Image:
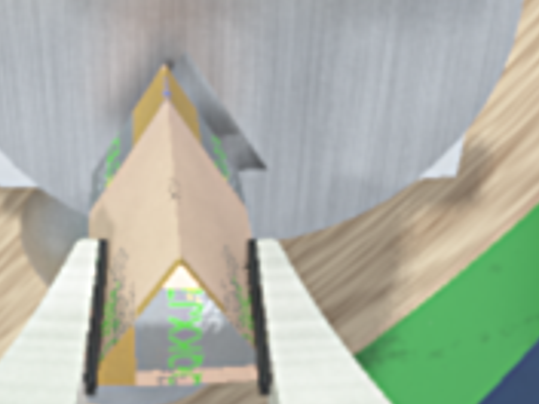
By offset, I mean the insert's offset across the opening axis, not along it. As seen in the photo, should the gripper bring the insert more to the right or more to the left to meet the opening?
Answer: It should bring it more to the right.
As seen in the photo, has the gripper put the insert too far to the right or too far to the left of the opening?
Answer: It has put it too far to the left.
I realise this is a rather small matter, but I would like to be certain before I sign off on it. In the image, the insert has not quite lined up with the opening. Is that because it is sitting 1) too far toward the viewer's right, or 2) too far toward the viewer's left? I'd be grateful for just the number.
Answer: 2
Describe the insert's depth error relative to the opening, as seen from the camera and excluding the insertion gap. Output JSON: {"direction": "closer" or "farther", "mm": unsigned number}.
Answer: {"direction": "closer", "mm": 4}
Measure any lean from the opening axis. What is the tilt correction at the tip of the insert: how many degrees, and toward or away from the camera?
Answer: 2° toward the camera
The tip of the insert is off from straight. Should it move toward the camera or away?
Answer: toward
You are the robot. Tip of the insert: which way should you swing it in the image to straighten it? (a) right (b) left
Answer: a
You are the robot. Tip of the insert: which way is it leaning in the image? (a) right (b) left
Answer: b
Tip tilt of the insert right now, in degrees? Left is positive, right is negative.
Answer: +2°
